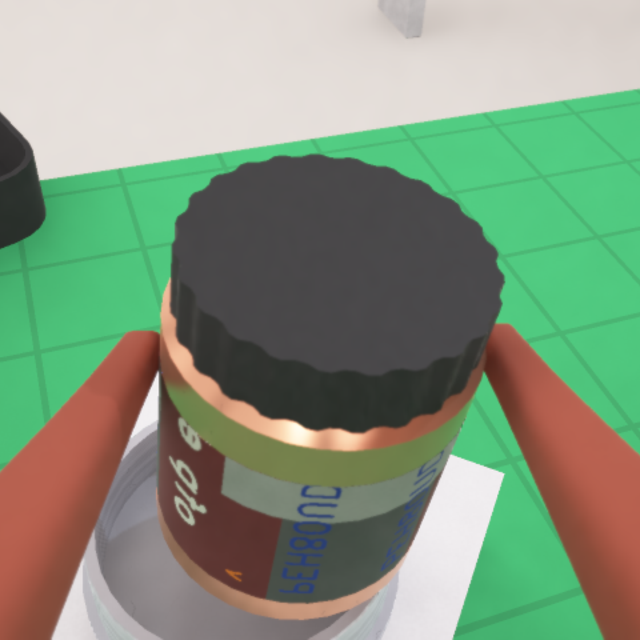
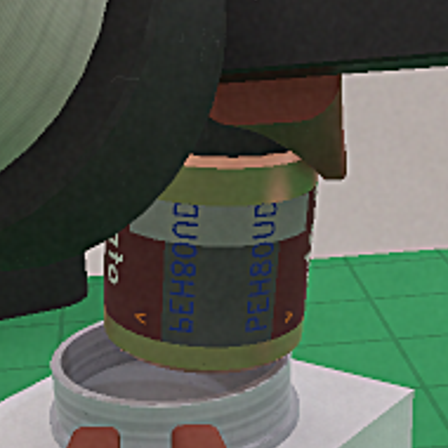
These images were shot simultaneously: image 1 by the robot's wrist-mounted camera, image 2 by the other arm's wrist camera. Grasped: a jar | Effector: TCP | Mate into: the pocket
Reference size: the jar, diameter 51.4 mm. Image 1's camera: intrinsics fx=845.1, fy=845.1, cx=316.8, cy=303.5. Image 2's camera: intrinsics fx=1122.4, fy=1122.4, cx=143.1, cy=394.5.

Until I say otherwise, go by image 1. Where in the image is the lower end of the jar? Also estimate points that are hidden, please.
[287, 500]
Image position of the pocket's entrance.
[241, 514]
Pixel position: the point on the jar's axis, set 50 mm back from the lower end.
[325, 323]
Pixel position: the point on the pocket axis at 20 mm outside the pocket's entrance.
[239, 454]
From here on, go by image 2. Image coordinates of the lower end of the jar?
[202, 332]
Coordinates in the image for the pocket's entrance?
[170, 352]
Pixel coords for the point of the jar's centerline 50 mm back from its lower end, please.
[213, 143]
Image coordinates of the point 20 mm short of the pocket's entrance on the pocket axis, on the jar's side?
[165, 281]
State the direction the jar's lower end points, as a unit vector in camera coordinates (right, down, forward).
[-0.03, 0.88, 0.47]
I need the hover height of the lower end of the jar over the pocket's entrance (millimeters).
6.3 mm
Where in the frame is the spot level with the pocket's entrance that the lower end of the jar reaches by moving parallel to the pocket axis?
[203, 354]
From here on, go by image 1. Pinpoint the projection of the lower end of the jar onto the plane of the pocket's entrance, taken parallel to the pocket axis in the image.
[287, 517]
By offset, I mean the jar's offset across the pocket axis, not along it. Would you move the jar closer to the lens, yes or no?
No
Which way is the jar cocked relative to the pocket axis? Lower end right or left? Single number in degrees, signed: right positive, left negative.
-6
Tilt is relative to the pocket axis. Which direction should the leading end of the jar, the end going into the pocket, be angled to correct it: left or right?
right
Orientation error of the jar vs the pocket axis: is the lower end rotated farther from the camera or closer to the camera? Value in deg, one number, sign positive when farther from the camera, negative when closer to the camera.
1
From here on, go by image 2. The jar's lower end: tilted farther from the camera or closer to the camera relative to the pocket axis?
Farther
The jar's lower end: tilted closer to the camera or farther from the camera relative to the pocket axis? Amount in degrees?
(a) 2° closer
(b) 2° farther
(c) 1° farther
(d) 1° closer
b
